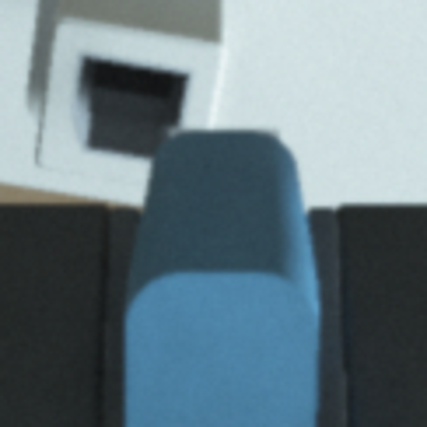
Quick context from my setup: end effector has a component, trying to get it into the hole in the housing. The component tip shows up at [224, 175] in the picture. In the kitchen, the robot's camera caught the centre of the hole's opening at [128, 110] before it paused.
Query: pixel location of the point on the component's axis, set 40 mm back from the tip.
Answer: [221, 364]

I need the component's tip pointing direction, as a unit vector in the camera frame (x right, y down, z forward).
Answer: [0.01, -0.36, 0.93]

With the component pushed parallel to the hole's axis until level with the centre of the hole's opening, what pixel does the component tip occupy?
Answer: [224, 121]

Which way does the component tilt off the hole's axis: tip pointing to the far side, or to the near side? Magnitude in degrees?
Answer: far side, 10.4 degrees

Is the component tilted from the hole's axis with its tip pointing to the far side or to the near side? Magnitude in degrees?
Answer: far side, 10.4 degrees

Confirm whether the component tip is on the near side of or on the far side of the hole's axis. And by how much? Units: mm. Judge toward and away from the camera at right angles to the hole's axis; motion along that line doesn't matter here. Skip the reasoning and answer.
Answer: far side, 0.5 mm

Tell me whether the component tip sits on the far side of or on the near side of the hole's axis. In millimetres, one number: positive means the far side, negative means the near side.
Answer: 0.5

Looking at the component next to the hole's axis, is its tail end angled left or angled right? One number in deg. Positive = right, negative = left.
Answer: -1.1

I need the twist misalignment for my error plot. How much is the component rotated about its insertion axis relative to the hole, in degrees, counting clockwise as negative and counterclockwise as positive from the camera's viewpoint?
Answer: 10.1°

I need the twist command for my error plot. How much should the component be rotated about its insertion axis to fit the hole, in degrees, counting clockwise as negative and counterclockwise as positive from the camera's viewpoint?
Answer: -10.1°

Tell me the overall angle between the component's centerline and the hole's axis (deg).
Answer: 10.5 degrees
